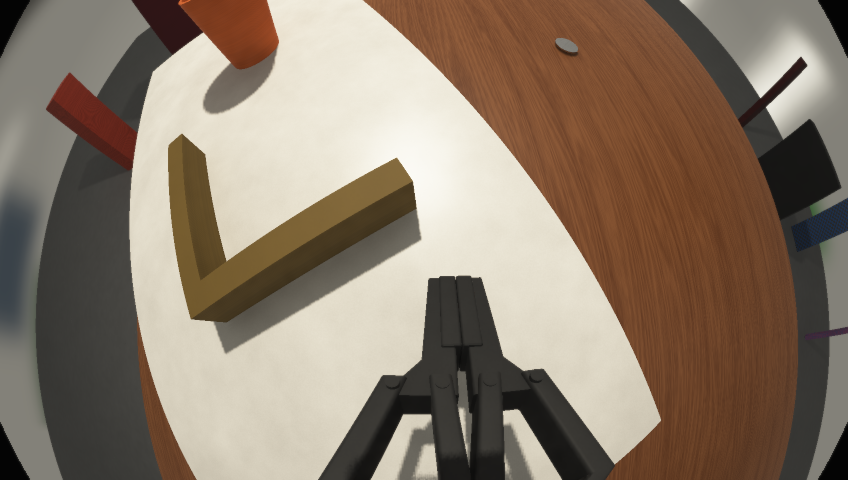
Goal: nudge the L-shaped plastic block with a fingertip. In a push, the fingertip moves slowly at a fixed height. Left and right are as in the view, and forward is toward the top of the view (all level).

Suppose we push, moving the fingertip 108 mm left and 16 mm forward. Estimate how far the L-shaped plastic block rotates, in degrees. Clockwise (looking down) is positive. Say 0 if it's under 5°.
0
